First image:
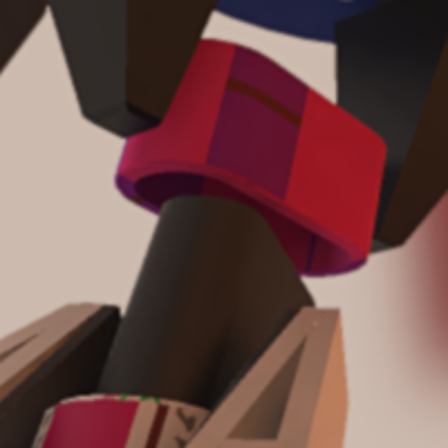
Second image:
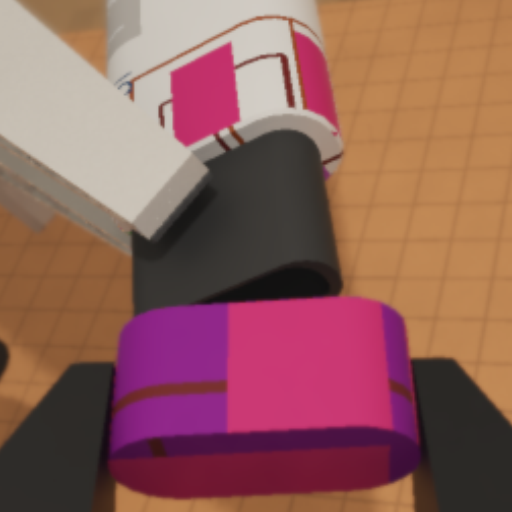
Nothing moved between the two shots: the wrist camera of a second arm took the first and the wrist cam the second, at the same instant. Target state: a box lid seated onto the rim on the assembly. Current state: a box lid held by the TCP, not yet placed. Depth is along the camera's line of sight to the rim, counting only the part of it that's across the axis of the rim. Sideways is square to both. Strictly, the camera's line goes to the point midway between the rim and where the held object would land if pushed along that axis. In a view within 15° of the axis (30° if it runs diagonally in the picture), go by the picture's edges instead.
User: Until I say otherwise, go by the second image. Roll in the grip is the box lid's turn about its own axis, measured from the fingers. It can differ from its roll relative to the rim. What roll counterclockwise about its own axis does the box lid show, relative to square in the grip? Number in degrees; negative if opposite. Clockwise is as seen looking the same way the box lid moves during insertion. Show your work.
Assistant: Across its leading end, its midline runs from [121, 346] to [406, 330]
Square in the fingers, that would run from [119, 340] to [405, 336]
So it's rolled about 5° counterclockwise
Final answer: 5
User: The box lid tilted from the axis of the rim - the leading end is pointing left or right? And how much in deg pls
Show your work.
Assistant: Leading end at [262, 338]
10 mm back along its center line: [263, 406]
If it were straight, that would be at [270, 404]
The difference has a component of 6.6 px left
At about 8.02 px/mm, that's 6.6 / 8.02 = 0.8 mm
Its back end leans asin(0.8 / 10) = 5° that way, so its leading end points right
Final answer: 5 deg right
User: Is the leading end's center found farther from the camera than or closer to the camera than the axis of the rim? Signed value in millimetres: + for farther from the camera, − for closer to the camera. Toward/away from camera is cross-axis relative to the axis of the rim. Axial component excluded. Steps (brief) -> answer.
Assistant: The second image: leading end at [262, 338], rim at [236, 313]
The first image: leading end at [250, 226], rim at [244, 261]
Let g be the gap along the axis, d the offset away from the second image's camera, and s the offset to the right in the second image
s ≈ 3.2 mm
In the second image it looks 3.5 mm out along the axis: 0.82 g + 0.57 d - 0.01 s = 3.5
In the first image it looks -0.5 mm across the axis (right is positive): 0.62 d + 0.78 s = -0.5
Solving: g = 7.7 mm, d = -4.8 mm
Final answer: -4.8
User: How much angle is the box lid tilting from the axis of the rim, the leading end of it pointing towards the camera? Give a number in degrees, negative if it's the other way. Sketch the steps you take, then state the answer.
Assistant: If it were straight, the box lid would be seen about 56° from end-on
It's seen about 57° from end-on
Its back end leans 57 - 56 = 1° farther from the camera, so its leading end points closer to the camera
Final answer: 1
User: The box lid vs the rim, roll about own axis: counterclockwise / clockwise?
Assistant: clockwise
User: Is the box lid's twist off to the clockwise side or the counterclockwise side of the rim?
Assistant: clockwise
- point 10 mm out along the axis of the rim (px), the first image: [264, 193]
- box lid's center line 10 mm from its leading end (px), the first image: [265, 160]
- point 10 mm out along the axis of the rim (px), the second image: [242, 375]
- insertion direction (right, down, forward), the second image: [-0.10, -0.79, 0.61]
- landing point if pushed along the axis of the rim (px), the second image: [257, 290]
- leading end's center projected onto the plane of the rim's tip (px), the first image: [234, 279]
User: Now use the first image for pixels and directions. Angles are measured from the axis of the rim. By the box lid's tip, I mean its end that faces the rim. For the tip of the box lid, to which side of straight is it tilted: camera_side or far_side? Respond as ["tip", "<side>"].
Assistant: ["tip", "far_side"]
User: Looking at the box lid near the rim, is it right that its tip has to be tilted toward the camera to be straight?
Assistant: Yes
